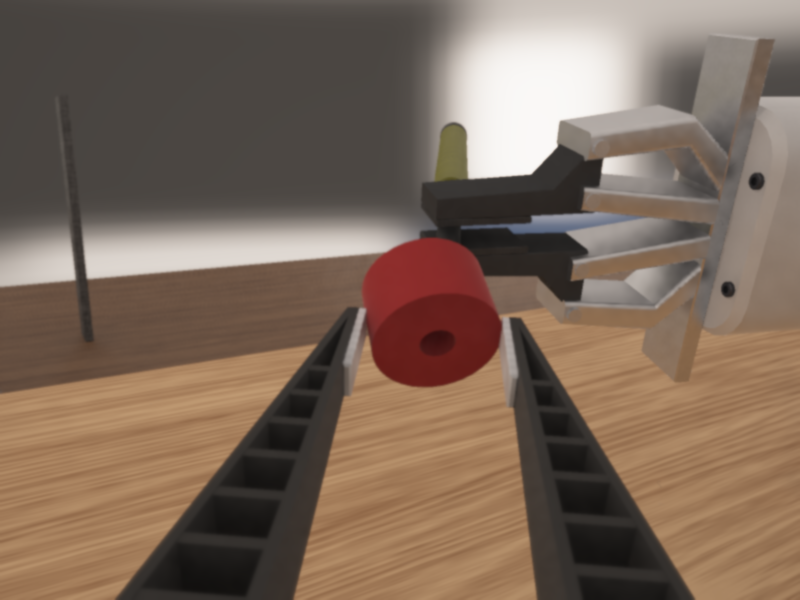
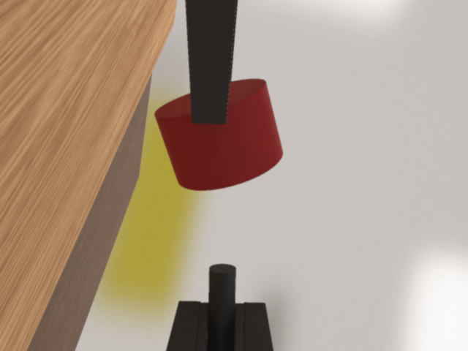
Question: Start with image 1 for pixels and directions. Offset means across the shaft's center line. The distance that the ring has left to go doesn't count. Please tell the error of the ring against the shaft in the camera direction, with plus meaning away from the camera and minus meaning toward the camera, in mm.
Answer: -1 mm

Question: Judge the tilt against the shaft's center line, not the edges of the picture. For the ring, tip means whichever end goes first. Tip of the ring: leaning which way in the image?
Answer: Left

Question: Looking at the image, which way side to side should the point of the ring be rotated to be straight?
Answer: Right

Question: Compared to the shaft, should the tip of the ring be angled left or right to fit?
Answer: Right.

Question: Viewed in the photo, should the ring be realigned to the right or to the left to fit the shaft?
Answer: Right

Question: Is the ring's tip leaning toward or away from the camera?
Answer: It's leaning toward the camera.

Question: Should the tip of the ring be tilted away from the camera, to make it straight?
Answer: Yes
